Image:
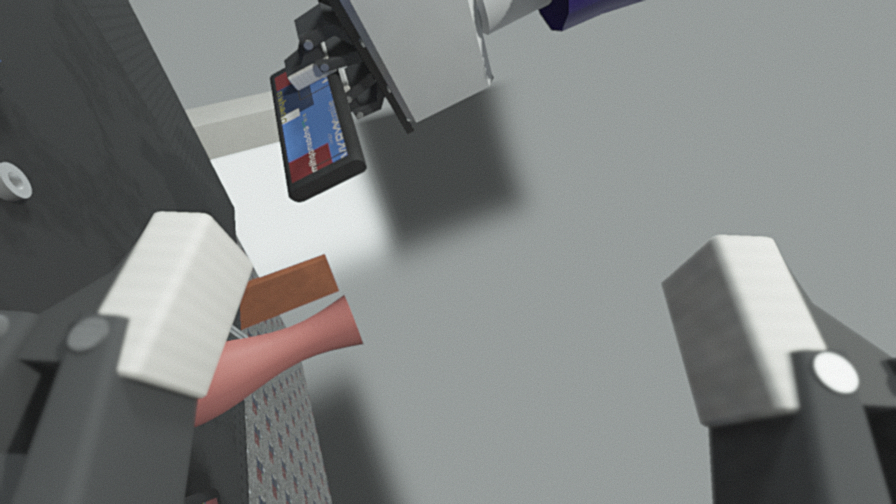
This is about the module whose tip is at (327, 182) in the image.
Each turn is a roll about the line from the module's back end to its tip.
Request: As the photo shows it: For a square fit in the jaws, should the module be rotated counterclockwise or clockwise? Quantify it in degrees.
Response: Clockwise, 0.8 deg
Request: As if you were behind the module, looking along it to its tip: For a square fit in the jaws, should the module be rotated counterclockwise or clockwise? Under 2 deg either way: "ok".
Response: ok
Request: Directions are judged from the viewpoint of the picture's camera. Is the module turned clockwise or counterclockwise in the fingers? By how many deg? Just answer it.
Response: Counterclockwise, 0.8 deg
